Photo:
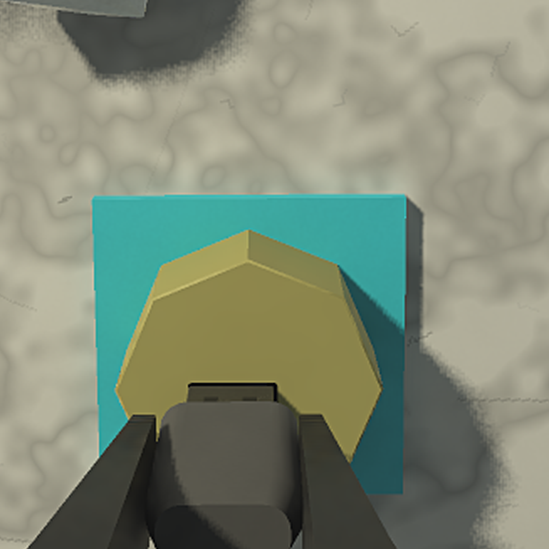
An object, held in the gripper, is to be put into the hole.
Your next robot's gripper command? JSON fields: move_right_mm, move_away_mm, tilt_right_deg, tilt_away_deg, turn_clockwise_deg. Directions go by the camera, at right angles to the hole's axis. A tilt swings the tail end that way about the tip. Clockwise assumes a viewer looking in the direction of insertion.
{"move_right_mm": 0.2, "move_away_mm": 0.0, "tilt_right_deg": 0, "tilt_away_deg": 0, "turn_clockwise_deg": 0}
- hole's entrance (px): (232, 400)
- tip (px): (231, 400)
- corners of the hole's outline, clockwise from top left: (187, 382), (277, 382), (278, 417), (188, 418)
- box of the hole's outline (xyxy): [187, 382, 278, 418]
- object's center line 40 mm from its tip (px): (223, 523)

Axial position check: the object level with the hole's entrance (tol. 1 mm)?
yes
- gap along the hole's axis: 0.2 mm
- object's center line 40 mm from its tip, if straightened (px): (223, 524)
